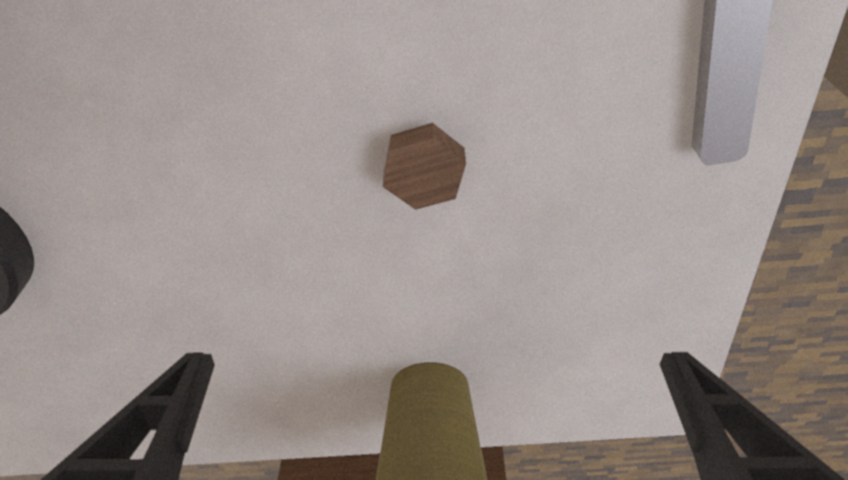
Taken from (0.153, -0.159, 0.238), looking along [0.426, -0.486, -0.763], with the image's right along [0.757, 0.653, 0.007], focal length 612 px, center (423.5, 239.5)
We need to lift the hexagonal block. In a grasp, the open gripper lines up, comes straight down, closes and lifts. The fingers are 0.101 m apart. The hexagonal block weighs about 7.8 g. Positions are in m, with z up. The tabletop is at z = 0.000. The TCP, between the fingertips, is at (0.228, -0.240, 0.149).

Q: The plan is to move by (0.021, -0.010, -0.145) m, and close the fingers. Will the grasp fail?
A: Yes.

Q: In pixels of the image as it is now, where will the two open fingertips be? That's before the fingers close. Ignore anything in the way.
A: (332, 120) and (568, 121)

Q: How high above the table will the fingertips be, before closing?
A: 0.005 m

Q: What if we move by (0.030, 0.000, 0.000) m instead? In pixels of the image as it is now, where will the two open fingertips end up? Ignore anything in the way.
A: (325, 409) and (733, 408)

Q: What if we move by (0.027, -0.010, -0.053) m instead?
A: (316, 275) and (632, 275)
